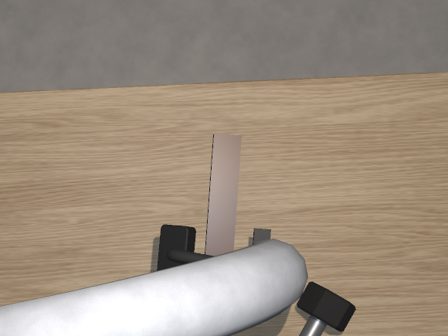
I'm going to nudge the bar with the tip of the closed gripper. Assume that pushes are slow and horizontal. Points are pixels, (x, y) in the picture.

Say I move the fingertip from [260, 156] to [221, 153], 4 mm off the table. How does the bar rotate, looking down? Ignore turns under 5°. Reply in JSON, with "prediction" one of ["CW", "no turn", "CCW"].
{"prediction": "CCW"}
